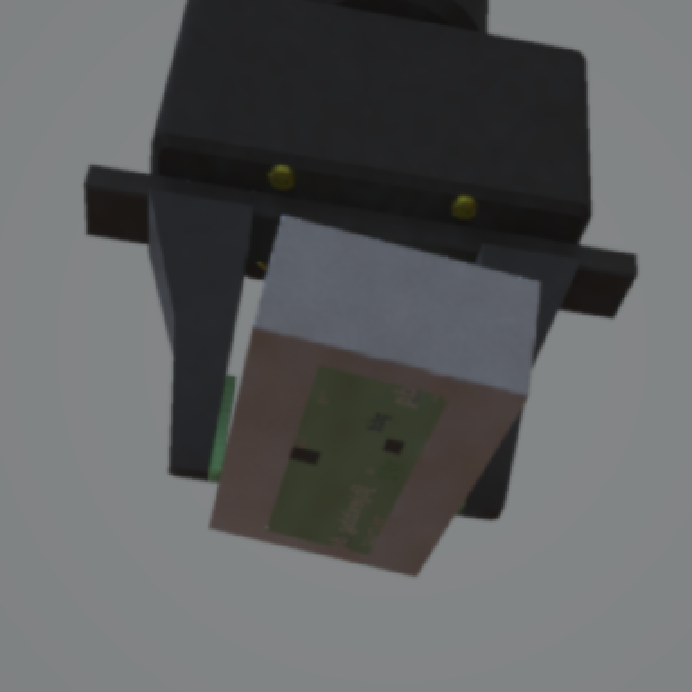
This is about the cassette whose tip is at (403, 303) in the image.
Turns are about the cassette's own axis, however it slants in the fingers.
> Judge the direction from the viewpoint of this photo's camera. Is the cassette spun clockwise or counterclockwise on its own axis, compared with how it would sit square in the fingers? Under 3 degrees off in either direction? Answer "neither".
clockwise
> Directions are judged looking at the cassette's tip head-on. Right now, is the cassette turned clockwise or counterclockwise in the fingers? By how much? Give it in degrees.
clockwise, 5 degrees
